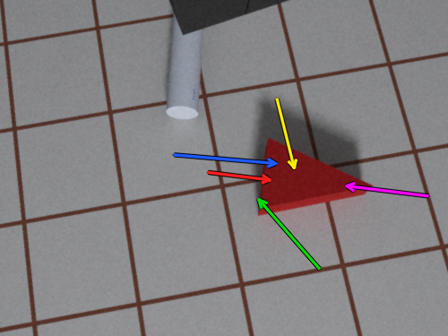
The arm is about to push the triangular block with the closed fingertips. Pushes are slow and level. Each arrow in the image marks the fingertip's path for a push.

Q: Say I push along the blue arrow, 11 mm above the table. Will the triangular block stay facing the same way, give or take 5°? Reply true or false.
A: false
